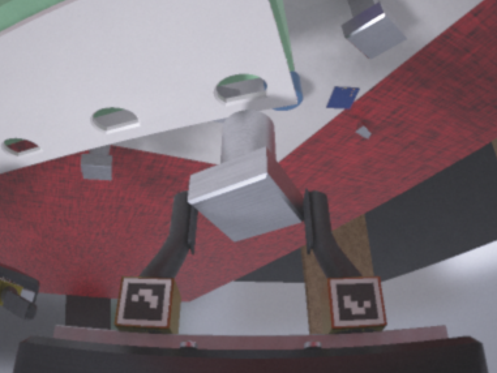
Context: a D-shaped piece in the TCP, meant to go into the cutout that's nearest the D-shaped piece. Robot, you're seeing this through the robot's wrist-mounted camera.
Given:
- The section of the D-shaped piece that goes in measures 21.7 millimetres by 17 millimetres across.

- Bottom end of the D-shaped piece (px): (248, 129)
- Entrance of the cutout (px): (242, 92)
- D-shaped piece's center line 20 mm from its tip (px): (248, 165)
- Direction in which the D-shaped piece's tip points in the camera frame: [0.00, -0.80, 0.60]
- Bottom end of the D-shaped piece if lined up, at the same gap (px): (244, 120)
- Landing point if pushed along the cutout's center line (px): (246, 101)
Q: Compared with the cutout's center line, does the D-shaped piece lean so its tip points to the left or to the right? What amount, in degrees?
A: 3° right
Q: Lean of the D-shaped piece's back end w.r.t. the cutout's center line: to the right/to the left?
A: Left
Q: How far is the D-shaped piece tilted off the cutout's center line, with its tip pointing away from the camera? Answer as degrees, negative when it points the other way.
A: +14
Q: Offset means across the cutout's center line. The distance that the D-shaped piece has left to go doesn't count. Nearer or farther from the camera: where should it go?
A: nearer
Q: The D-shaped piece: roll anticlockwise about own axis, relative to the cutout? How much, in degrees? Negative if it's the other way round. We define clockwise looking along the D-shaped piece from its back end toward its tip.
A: +14
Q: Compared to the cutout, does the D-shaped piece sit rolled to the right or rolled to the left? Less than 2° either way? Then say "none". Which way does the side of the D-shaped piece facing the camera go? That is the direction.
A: Left
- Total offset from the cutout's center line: 7.2 mm
